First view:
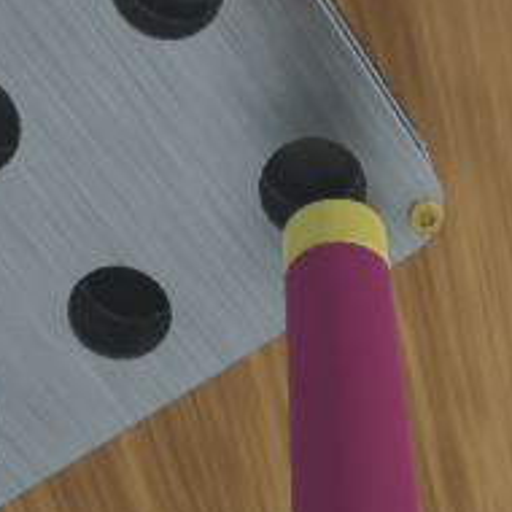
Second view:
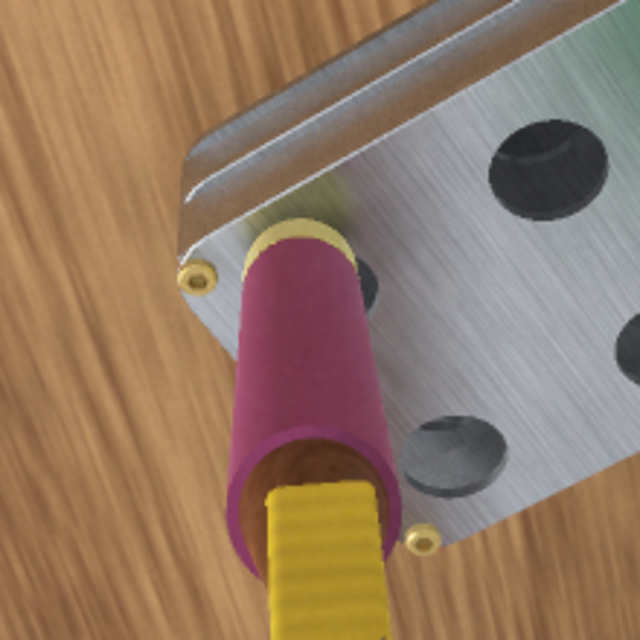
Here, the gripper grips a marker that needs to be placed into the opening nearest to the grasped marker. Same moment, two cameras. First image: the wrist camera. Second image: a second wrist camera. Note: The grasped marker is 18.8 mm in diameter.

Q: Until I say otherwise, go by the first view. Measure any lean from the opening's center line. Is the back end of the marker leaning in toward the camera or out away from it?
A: away
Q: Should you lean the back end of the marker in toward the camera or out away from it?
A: toward
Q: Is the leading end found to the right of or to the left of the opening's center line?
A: Right
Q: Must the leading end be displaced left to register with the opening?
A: Yes
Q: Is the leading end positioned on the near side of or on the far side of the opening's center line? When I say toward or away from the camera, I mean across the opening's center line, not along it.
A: Far side
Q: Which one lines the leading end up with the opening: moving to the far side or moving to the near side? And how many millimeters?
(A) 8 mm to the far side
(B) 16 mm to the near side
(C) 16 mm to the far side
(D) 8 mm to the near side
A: D
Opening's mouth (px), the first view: (312, 190)
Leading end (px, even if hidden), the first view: (334, 234)
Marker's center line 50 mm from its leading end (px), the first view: (350, 452)
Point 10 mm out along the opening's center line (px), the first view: (313, 208)
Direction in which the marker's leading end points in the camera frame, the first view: [-0.06, -0.73, 0.69]
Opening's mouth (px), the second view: (321, 295)
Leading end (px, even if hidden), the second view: (300, 272)
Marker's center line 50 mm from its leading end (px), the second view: (306, 381)
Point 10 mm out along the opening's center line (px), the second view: (324, 335)
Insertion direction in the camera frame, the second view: [-0.04, -0.42, 0.91]
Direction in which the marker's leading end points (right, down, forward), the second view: [-0.02, -0.06, 1.00]
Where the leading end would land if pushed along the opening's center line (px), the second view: (299, 260)
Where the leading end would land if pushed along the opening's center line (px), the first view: (333, 228)
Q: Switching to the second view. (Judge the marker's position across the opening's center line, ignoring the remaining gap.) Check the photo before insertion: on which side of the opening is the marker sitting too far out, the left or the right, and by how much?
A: The left, 3 mm
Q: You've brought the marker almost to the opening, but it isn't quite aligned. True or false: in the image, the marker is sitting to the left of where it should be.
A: True
